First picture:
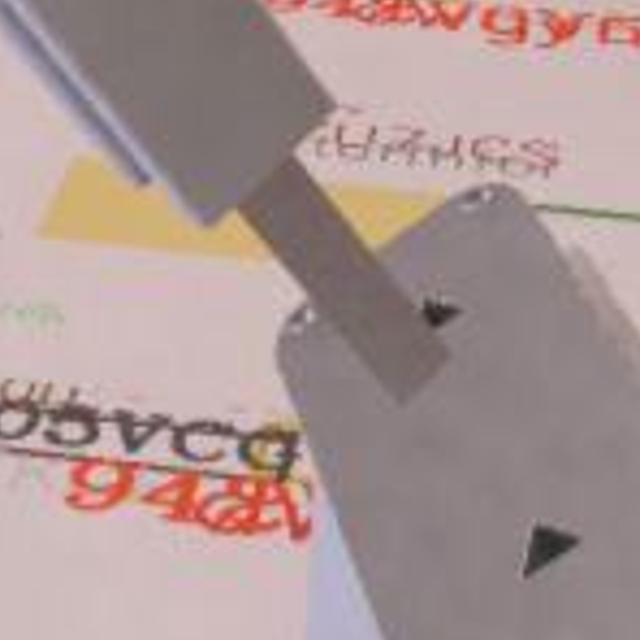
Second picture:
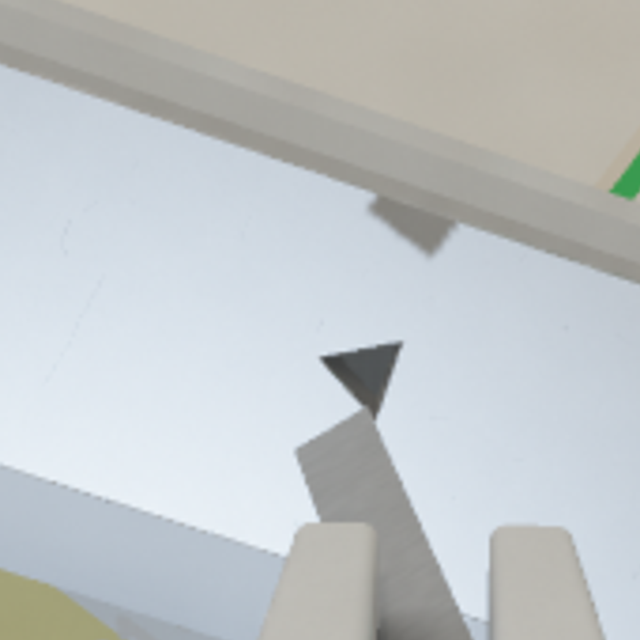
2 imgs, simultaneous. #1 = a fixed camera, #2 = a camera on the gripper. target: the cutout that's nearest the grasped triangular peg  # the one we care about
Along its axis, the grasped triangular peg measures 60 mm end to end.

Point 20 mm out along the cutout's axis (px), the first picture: [452, 428]
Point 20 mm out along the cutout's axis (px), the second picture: [359, 432]
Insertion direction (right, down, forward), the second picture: [-0.01, -0.41, 0.91]
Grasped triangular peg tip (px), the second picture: [342, 447]
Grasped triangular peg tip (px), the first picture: [415, 372]
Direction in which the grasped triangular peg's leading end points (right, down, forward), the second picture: [-0.18, -0.44, 0.88]
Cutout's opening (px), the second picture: [365, 373]
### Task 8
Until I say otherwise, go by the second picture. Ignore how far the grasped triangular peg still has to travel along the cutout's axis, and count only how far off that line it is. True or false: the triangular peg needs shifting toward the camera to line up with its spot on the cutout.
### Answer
False
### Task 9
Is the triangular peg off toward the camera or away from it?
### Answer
toward
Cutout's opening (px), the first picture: [546, 547]
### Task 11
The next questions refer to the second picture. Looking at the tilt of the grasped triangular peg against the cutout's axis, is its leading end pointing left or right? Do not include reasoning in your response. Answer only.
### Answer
Left
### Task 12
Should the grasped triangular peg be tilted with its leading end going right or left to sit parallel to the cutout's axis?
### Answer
Right
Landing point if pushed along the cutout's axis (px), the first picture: [545, 537]
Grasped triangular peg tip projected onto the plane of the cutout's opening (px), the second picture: [352, 364]
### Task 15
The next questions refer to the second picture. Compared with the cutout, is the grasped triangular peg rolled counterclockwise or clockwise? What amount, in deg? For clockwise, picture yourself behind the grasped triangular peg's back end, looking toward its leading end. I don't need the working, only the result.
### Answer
18.1 deg counterclockwise
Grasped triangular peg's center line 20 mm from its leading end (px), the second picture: [376, 529]
